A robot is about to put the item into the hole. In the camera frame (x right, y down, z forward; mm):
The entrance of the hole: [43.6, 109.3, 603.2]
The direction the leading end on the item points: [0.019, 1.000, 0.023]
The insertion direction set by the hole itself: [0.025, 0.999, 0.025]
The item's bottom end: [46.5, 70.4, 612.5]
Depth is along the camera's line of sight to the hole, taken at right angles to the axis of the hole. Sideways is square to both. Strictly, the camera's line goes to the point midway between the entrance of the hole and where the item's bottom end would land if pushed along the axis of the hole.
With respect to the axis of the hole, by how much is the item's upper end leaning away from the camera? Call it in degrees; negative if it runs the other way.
0

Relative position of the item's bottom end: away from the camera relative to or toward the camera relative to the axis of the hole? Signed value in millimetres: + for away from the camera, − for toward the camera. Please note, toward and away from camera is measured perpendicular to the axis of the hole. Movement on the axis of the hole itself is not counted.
10.5

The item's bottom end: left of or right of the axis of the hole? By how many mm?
right, 3.1 mm
